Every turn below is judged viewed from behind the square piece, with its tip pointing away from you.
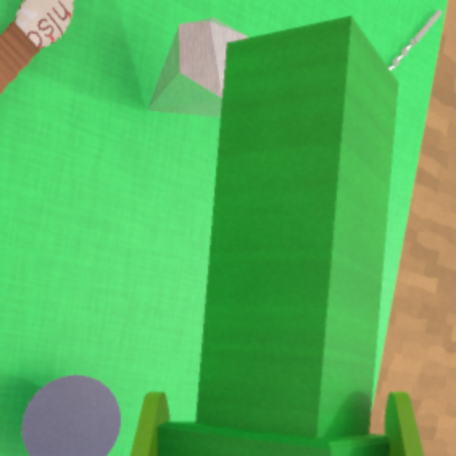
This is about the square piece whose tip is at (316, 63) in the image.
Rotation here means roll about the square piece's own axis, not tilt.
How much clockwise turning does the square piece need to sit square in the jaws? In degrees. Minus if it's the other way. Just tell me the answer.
29
